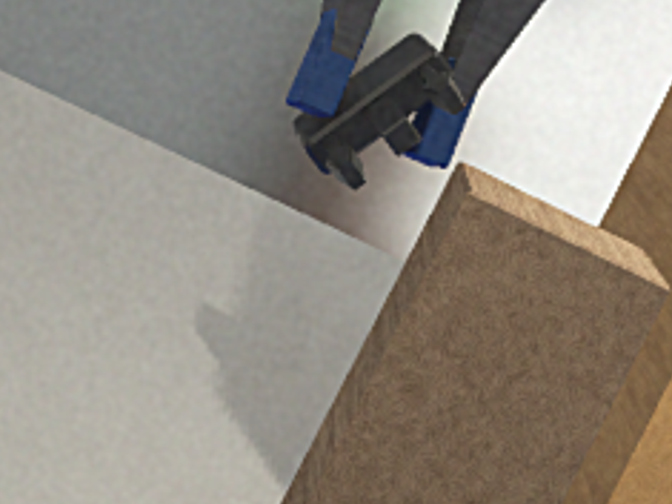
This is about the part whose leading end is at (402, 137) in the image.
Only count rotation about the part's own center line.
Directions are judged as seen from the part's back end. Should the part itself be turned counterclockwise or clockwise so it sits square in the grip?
Clockwise
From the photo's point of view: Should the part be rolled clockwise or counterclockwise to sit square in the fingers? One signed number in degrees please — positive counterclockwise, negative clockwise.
+27.9
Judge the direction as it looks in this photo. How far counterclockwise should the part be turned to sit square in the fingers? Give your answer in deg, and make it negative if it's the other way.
+27.9
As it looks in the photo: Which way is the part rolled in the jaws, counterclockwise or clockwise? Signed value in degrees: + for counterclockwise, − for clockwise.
-27.9
